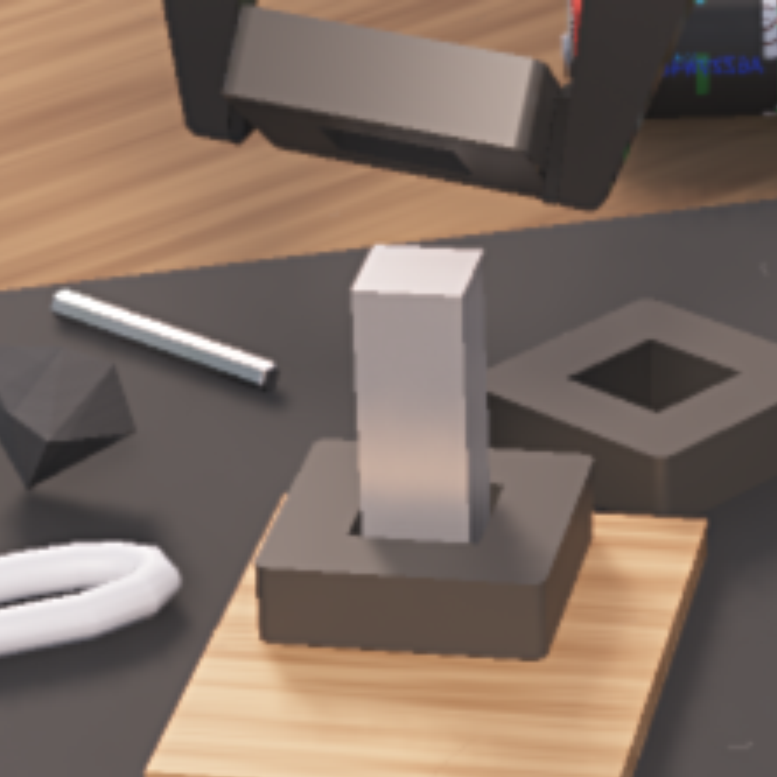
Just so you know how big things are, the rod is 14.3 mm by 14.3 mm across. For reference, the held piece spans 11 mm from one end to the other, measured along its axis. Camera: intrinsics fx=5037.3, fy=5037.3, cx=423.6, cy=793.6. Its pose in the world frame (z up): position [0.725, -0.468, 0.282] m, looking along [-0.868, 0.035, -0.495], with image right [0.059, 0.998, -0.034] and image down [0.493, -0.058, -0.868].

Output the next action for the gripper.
Swing the held piece's rear end 14° to the left and 31° toward the viewer, pivoting on its lower end. Shift the held piece 0.22 cm to the right and 0.92 cm away from the viewer. Then push it straight on.

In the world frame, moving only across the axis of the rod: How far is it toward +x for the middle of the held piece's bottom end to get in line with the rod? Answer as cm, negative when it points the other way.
-0.91

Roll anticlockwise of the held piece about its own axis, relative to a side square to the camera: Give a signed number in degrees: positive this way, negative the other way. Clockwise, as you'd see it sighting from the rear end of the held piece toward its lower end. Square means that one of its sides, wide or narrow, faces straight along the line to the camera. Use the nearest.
-11

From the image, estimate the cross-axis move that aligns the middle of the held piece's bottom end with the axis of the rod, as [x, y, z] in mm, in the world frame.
[-9.1, 2.6, 0.0]

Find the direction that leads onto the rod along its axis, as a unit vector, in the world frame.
[0.00, 0.00, -1.00]

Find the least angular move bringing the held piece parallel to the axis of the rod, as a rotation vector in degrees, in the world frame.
[16, 29, 0]
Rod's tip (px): (417, 270)
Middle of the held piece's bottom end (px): (395, 150)
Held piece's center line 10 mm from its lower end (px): (412, 72)
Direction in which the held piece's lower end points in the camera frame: [-0.21, 0.98, -0.01]
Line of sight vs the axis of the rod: 66°
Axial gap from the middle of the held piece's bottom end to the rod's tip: 2.04 cm
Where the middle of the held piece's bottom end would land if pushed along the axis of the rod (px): (401, 300)
